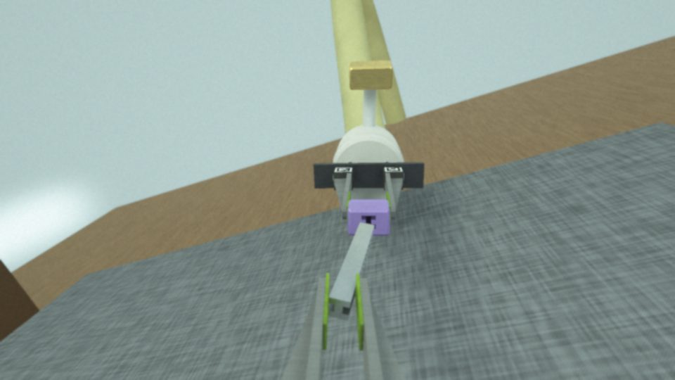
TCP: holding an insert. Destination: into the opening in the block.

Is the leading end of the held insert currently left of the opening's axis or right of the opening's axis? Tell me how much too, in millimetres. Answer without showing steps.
Left, 1.5 mm

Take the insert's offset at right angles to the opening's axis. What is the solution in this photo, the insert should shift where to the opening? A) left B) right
B

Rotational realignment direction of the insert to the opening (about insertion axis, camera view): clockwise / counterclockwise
counterclockwise

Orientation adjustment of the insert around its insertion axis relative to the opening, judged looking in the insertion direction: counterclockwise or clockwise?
counterclockwise

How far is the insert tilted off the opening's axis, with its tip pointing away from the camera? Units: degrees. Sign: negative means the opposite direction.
0

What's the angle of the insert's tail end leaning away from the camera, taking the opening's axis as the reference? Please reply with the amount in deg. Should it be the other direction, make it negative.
0
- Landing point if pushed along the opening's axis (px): (366, 222)

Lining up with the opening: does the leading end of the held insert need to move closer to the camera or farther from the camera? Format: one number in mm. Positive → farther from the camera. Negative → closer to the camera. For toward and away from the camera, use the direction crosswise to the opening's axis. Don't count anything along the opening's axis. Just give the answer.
-0.1
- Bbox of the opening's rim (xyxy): [361, 215, 375, 228]
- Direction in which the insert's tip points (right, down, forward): [0.21, -0.29, 0.93]
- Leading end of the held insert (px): (366, 230)
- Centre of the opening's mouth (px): (368, 222)
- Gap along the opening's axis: 12.6 mm

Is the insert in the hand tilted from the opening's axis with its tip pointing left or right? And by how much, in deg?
Right, 8 degrees

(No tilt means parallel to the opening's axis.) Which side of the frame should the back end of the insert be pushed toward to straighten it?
Right
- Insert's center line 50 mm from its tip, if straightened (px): (365, 273)
